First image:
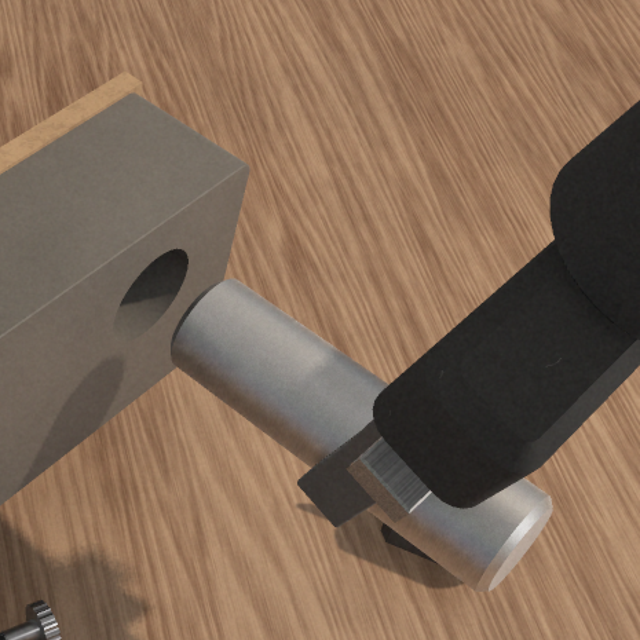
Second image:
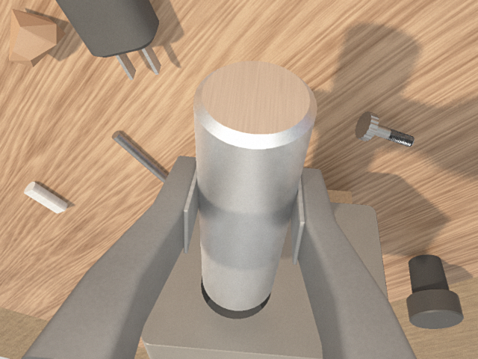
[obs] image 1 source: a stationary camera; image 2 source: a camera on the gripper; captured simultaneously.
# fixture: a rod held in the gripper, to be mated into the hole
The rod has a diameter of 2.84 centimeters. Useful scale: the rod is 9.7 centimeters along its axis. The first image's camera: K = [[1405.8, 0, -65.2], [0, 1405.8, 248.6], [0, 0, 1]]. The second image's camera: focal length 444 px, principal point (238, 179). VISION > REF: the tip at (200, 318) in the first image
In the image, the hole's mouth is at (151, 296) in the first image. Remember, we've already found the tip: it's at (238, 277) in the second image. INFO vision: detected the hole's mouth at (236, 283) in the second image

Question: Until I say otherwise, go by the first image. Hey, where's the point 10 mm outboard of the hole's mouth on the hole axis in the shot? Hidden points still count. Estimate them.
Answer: (178, 316)
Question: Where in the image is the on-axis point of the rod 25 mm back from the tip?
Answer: (274, 372)
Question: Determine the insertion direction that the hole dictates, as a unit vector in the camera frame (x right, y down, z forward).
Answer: [-0.68, -0.53, 0.51]
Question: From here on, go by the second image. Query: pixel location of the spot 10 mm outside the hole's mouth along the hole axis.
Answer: (237, 274)
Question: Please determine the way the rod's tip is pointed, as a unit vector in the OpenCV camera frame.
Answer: [-0.04, 0.60, 0.80]
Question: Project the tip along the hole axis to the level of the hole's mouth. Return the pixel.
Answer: (236, 294)
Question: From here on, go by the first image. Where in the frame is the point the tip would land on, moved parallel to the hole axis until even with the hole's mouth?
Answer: (152, 284)
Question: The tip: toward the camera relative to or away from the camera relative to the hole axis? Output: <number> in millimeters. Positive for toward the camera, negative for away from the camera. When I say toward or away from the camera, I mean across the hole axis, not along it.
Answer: 4.1
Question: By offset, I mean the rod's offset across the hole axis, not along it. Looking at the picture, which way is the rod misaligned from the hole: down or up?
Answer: Up
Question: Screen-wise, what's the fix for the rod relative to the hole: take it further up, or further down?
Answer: Take it further down on the screen.
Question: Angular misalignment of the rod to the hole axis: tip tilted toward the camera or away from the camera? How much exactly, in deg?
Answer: 0.0°
